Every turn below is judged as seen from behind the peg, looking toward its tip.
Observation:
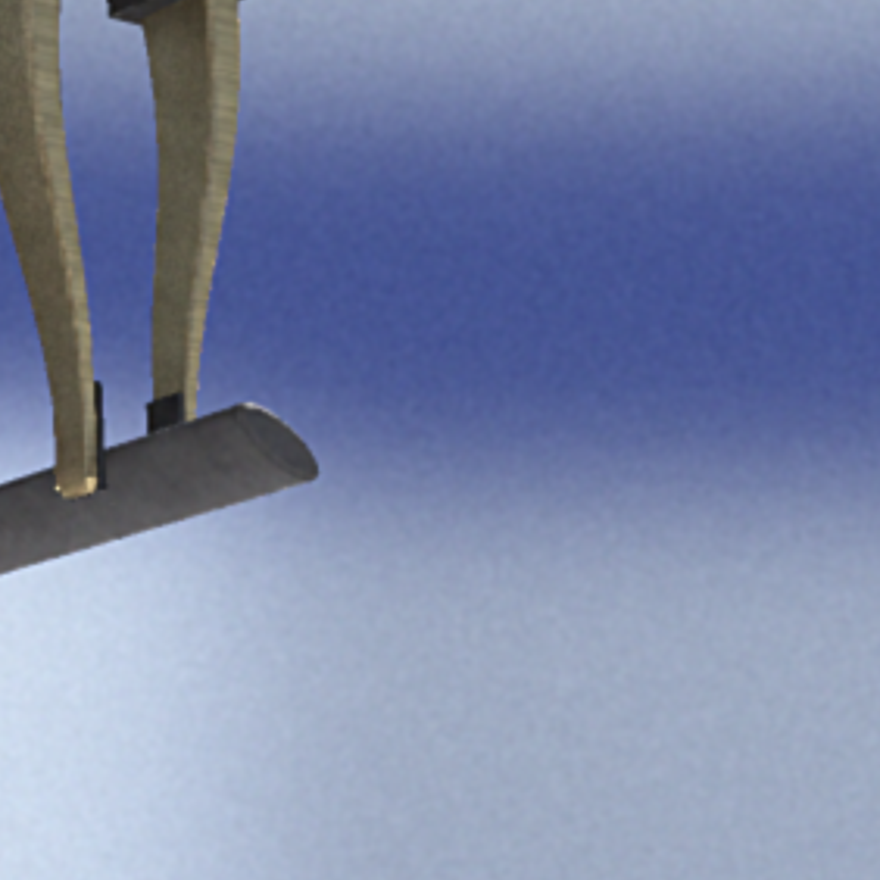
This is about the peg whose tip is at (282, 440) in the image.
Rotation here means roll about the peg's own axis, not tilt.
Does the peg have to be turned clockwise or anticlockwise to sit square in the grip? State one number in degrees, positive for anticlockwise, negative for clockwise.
-31

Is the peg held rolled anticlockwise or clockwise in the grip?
anticlockwise
